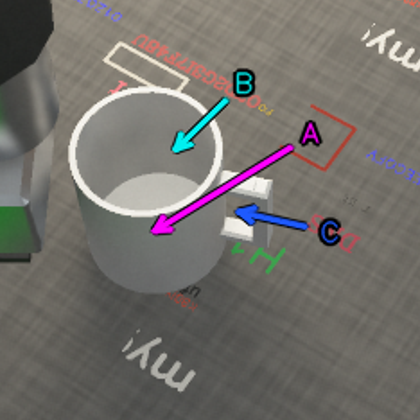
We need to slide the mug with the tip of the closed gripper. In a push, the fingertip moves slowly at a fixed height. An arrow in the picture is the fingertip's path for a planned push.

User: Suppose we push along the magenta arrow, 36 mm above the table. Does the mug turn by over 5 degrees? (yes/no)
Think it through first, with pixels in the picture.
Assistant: The push goes from (290, 147) to (154, 230).
In the picture, it goes mostly left.
The center of mass is at (162, 200).
The push's line passes below the center of mass.
Pushing left, below the center of mass, turns it clockwise.
Answer: yes
